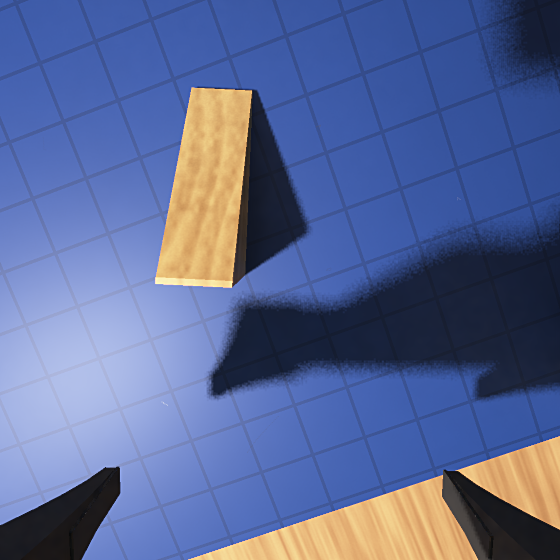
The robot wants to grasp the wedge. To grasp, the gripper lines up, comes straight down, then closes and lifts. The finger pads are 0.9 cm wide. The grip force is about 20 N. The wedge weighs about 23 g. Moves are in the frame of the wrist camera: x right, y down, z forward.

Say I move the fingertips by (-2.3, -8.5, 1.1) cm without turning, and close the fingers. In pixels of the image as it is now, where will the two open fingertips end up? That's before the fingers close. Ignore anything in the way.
(67, 213) and (361, 215)

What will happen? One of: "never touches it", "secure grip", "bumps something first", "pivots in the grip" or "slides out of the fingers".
secure grip

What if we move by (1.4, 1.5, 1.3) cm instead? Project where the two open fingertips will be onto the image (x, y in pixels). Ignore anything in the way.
(176, 502) and (467, 505)

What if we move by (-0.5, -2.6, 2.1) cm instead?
(130, 380) and (405, 383)

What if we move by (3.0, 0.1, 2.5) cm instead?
(227, 450) and (497, 453)

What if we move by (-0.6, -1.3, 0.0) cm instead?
(102, 438) and (424, 442)

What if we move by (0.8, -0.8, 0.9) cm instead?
(154, 443) and (455, 446)
